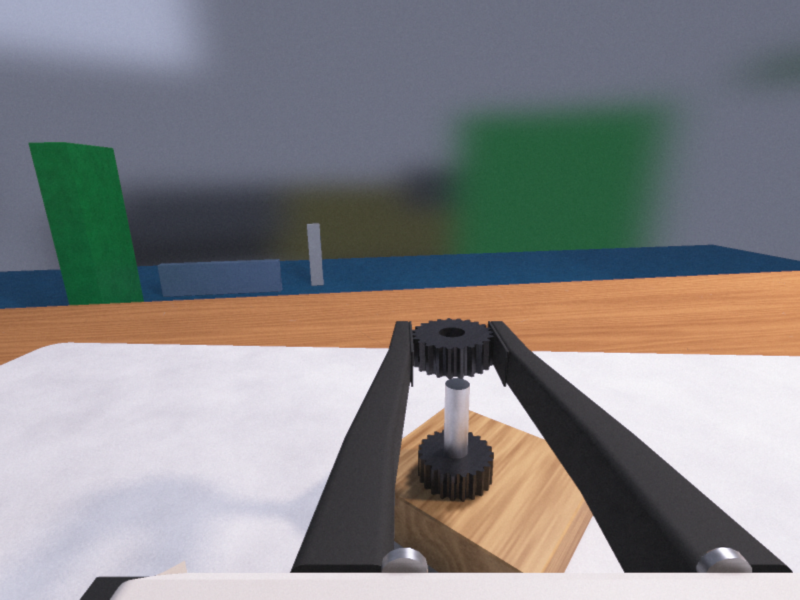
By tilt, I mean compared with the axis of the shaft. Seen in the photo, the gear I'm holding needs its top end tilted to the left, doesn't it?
No
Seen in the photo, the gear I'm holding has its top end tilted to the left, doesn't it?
Yes
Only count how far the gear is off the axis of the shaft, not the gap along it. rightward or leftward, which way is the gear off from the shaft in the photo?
leftward
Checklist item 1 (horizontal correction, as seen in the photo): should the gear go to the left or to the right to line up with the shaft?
Right
